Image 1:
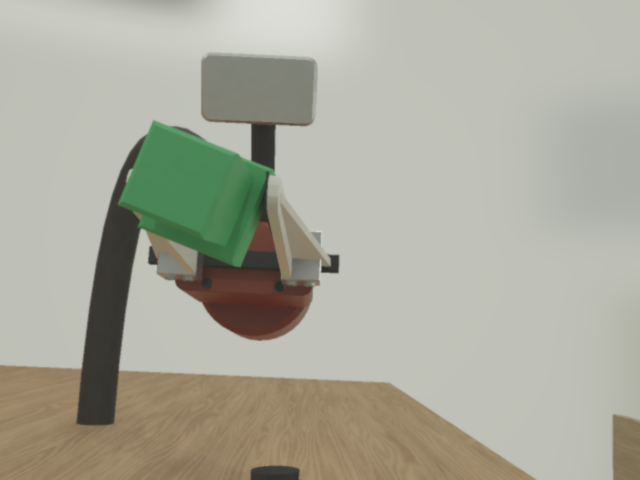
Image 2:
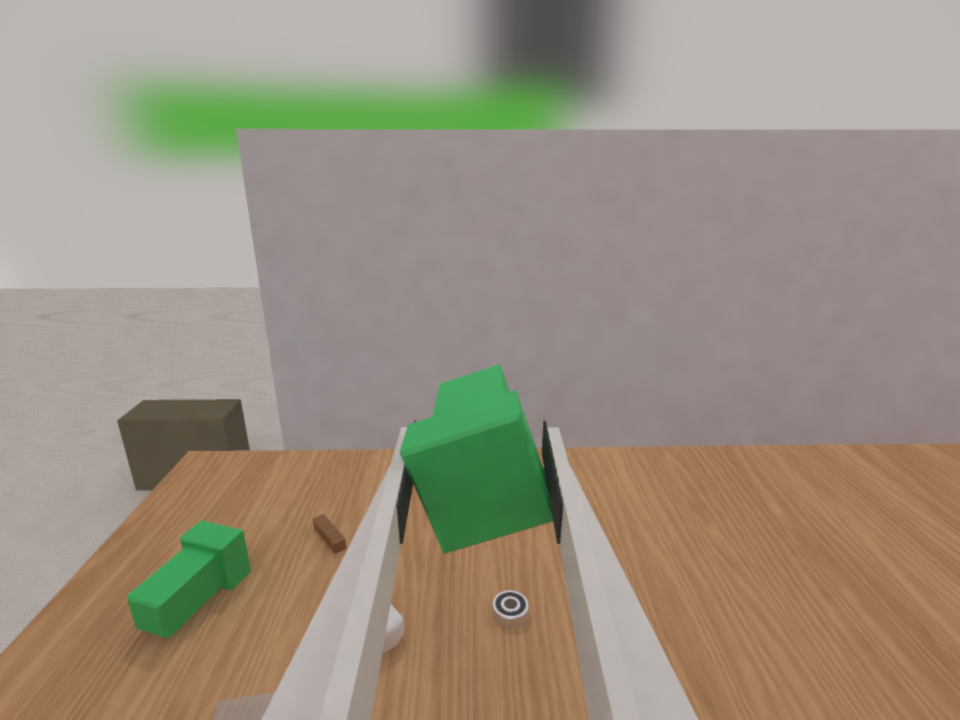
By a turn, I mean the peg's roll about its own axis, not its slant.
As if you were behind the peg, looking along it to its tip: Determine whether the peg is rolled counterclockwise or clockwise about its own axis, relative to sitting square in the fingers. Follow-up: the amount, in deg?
19° counterclockwise
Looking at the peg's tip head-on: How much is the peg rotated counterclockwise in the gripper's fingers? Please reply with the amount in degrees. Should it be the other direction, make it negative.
-19
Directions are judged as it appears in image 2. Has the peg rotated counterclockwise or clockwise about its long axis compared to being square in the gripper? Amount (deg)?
19° counterclockwise
